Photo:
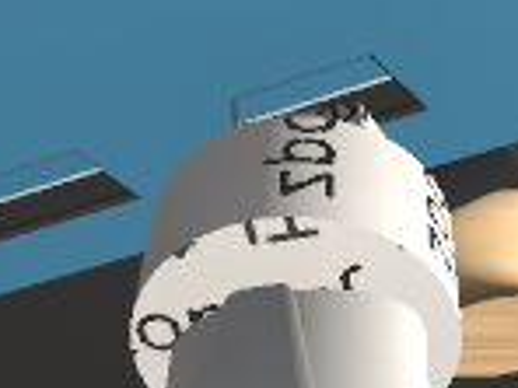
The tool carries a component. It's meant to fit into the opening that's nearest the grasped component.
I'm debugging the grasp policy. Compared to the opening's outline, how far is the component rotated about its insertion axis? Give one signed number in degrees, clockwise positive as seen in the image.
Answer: 8°
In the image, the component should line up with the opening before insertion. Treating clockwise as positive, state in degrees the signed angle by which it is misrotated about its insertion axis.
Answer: +8°
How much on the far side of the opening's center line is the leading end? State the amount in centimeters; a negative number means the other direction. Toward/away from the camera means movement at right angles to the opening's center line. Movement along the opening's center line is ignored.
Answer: 0.2
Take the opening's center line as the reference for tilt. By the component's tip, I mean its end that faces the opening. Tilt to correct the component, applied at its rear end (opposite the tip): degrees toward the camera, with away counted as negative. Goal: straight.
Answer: -8°
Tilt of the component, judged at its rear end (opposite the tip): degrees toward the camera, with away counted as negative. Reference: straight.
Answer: 8°
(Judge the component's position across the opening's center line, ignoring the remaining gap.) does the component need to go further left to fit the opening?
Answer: no
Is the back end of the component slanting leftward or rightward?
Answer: It slants leftward.
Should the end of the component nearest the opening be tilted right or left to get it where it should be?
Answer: left
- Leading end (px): [305, 134]
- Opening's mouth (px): [315, 109]
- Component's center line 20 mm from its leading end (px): [301, 227]
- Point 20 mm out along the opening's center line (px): [320, 216]
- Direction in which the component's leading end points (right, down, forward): [0.02, -0.66, 0.75]
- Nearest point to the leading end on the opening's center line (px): [316, 120]
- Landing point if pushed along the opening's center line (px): [305, 123]
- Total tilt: 8°
